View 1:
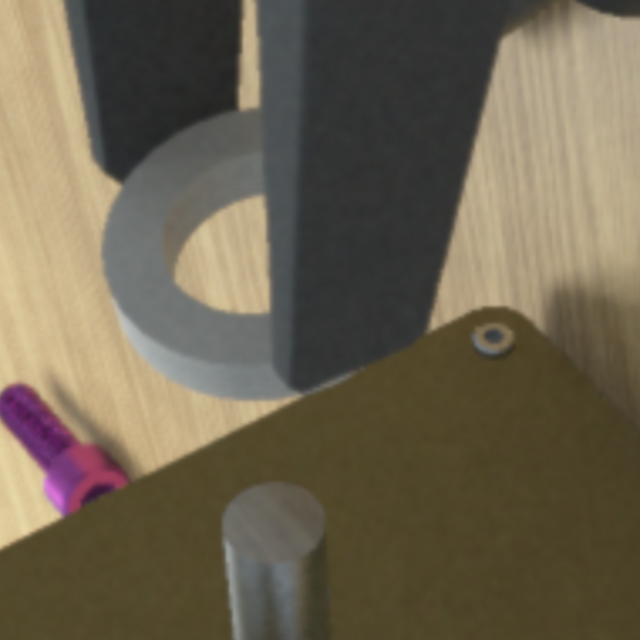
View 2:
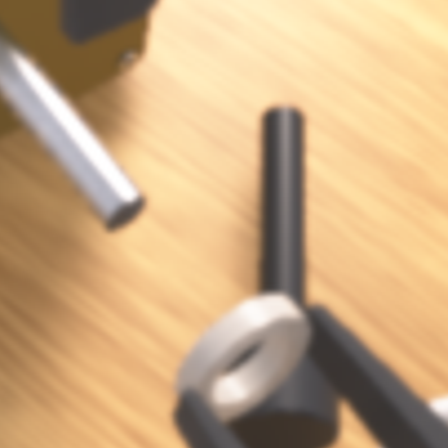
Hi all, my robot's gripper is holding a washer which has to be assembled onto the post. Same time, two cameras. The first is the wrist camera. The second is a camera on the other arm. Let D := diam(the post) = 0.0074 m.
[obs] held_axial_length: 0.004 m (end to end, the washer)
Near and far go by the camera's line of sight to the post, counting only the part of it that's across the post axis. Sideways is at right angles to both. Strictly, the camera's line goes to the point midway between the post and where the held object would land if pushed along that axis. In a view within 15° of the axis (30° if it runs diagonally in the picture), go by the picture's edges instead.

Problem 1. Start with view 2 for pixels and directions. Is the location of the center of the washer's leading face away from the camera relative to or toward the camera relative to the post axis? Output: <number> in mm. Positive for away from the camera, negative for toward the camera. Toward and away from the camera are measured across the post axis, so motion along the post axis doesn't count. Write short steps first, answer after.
View 2: leading end at [233, 349], post at [126, 214]
View 1: leading end at [271, 271], post at [274, 522]
Let g be the gap along the axis, d the offset away from view 2's camera, and s the offset to the right in view 2
s ≈ -0.3 mm
In view 2 it looks 23.3 mm out along the axis: 0.92 g + 0.4 d = 23.3
In view 1 it looks 1.1 mm across the axis (right is positive): 0.62 d - 0.79 s = 1.1
Solving: g = 24.7 mm, d = 1.4 mm
So: 1.4
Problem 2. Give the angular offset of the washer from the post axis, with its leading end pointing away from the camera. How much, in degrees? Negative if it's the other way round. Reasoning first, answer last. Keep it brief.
If it were straight, the washer would be seen about 73° from end-on
It's seen about 65° from end-on
Its tail end leans 73 - 65 = 8° toward the camera, so its leading end points away from the camera
So: 8
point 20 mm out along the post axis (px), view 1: [259, 334]
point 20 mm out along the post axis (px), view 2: [211, 319]
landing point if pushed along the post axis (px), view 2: [126, 218]
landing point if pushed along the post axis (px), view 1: [288, 512]
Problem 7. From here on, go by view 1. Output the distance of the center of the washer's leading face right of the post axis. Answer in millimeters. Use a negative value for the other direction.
1.1
